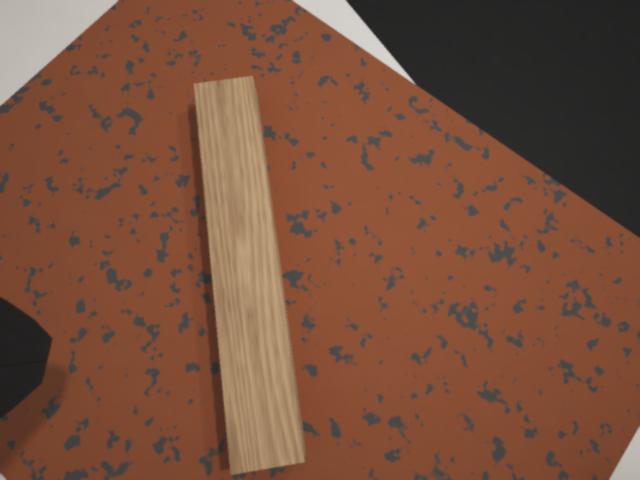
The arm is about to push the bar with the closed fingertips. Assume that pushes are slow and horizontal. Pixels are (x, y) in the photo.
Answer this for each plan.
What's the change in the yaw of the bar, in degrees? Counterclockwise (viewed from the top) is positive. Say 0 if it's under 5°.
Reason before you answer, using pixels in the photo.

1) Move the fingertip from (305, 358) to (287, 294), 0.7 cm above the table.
Center of mass: (246, 255)
Looking along the push, its line passes 1.9 cm right of the center of mass.
The fingertip meets that side 82° from head-on, so it slides along it, and the force ends up near the center of mass.
Answer: 0
